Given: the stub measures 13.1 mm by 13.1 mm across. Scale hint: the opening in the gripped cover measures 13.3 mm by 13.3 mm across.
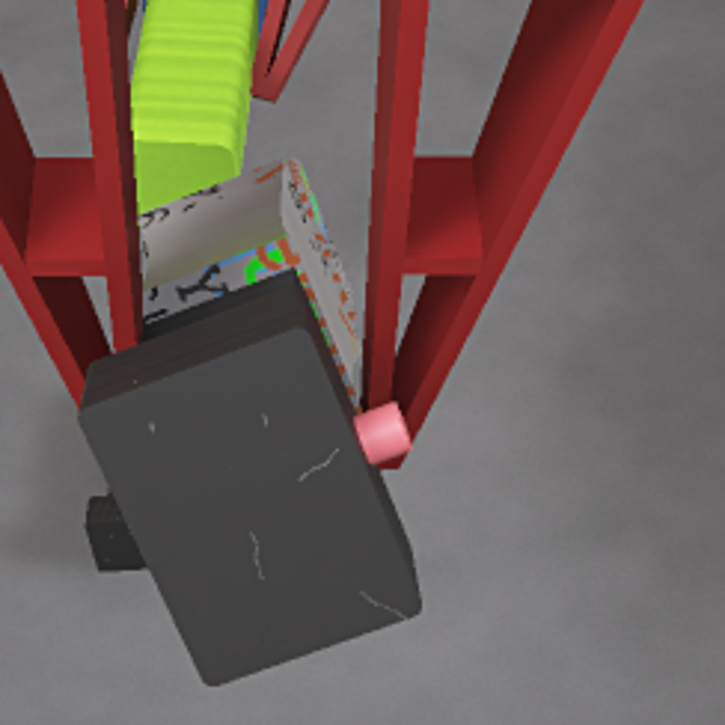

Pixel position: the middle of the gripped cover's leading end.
(250, 256)
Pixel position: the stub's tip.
(177, 186)
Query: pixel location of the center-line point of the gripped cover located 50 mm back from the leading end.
(253, 438)
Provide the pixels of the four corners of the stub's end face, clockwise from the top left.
(116, 138), (233, 145), (235, 231), (123, 224)
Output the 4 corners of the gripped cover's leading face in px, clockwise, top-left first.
(143, 213), (296, 153), (355, 299), (206, 355)
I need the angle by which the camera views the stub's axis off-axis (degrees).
43°
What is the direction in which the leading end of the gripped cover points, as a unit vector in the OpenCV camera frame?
[-0.01, -0.40, 0.92]
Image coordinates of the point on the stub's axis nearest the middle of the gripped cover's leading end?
(166, 252)
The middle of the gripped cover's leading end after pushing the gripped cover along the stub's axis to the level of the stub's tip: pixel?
(258, 189)
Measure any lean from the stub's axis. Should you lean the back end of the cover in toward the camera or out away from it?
away
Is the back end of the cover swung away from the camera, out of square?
No
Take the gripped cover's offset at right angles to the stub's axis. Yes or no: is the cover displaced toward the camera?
Yes
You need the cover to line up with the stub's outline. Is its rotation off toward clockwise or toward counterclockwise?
It's off toward counterclockwise.
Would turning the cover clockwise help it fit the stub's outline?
Yes.
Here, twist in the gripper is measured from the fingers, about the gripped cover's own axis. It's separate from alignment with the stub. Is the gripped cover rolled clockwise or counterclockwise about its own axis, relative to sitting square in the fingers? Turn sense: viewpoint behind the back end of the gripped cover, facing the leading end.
counterclockwise
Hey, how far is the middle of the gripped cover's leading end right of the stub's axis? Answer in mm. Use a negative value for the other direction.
9.3
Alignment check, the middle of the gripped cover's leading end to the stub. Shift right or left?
left
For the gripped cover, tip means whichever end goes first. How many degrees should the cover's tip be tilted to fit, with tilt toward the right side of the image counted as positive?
2°
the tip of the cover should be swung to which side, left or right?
right
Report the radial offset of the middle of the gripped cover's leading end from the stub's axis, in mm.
9.4 mm
